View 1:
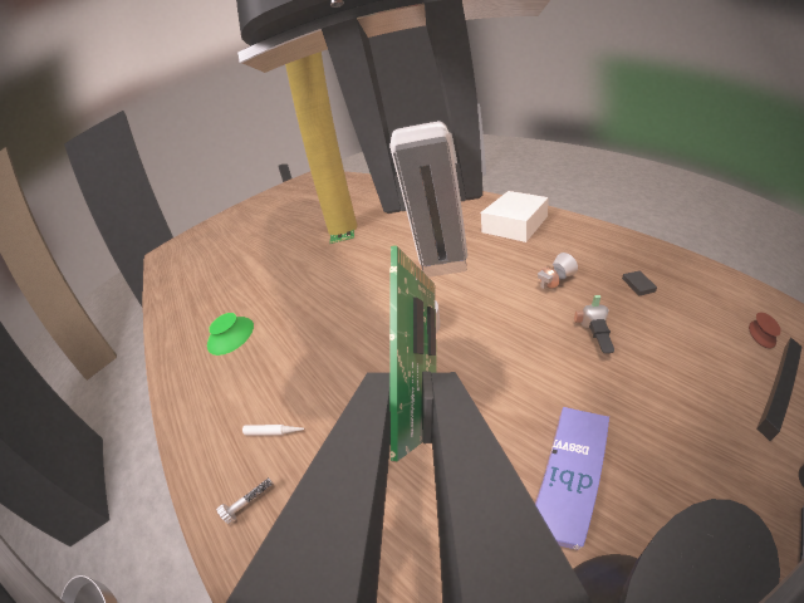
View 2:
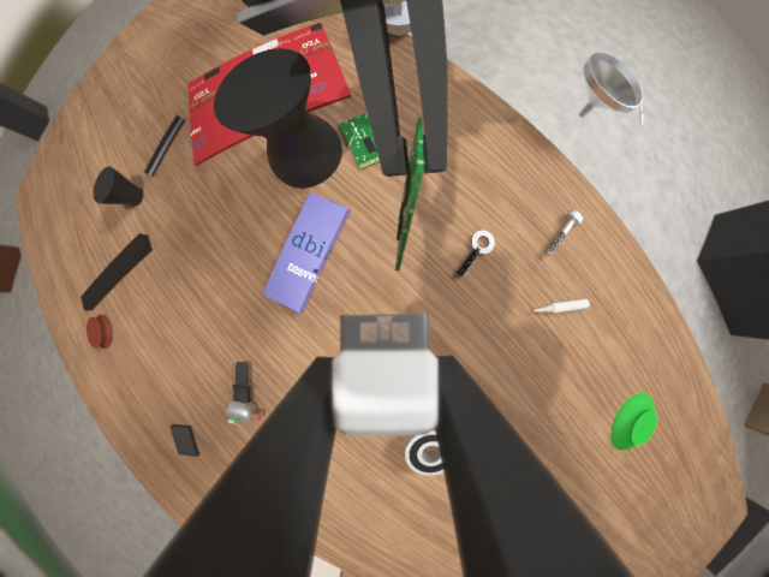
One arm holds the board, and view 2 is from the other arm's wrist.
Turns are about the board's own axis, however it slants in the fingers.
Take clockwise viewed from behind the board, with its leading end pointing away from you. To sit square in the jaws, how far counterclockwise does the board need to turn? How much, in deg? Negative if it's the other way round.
-18
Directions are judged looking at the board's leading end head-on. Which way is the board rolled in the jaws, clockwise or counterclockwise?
clockwise
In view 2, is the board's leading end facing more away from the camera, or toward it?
toward
